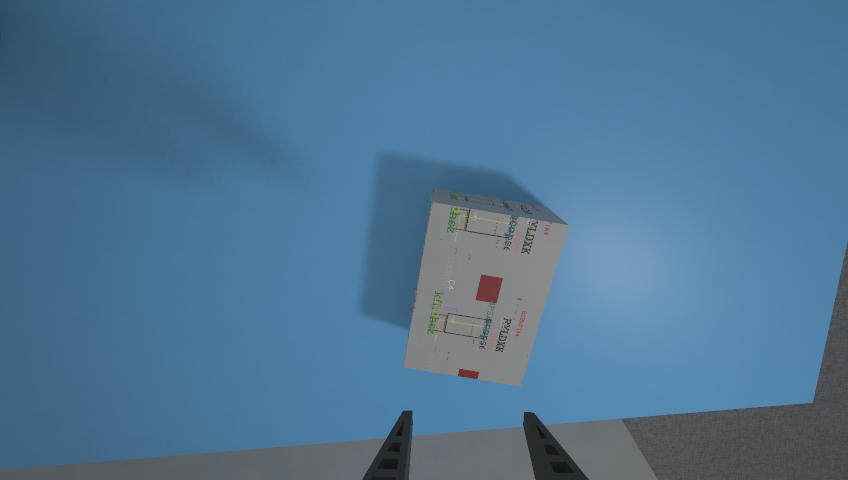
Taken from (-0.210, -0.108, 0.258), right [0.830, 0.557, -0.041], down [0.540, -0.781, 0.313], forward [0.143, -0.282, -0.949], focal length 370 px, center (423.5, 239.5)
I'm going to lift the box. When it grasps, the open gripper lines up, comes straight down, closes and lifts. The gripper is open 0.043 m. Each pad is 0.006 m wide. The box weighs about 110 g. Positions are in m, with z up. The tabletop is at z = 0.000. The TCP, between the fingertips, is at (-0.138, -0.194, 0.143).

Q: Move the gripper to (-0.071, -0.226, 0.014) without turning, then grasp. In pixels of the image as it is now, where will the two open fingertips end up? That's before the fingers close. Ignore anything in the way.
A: (472, 357) and (529, 357)

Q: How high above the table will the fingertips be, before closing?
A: 0.014 m

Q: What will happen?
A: A finger hits the box on the way in.
